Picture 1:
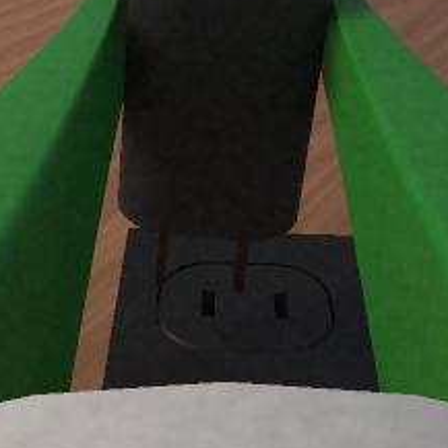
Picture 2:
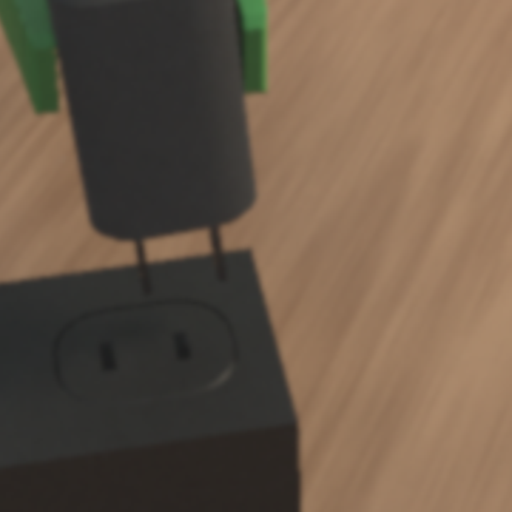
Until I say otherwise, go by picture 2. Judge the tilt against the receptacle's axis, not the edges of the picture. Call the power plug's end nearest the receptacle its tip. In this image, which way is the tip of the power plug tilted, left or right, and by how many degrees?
Right, 4 degrees
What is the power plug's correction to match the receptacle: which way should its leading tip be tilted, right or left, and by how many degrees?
Left, 4 degrees
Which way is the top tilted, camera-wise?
Away from the camera.
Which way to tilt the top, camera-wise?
Toward the camera.
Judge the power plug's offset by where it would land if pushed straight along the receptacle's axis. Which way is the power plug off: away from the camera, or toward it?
away
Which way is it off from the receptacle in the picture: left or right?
Right
